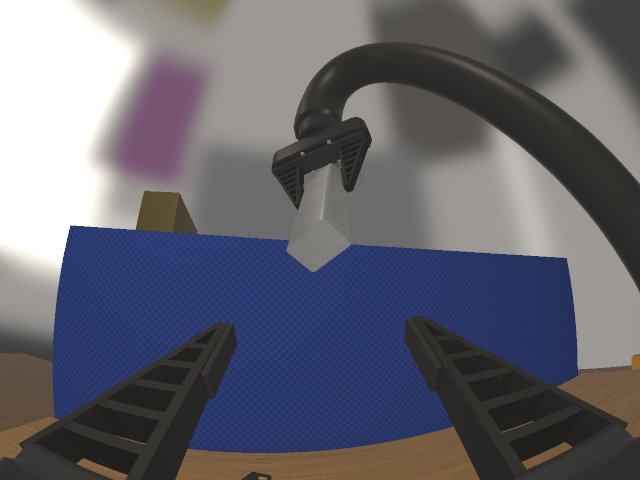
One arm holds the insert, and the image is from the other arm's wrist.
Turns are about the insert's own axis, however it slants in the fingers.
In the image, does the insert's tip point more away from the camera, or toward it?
toward

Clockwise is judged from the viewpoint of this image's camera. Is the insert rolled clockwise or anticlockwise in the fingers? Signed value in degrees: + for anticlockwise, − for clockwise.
20

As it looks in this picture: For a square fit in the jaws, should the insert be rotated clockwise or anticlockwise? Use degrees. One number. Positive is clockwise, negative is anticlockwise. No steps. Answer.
20

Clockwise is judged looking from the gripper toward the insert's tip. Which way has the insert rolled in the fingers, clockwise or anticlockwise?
clockwise

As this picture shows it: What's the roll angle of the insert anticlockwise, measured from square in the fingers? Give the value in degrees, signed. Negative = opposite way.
20
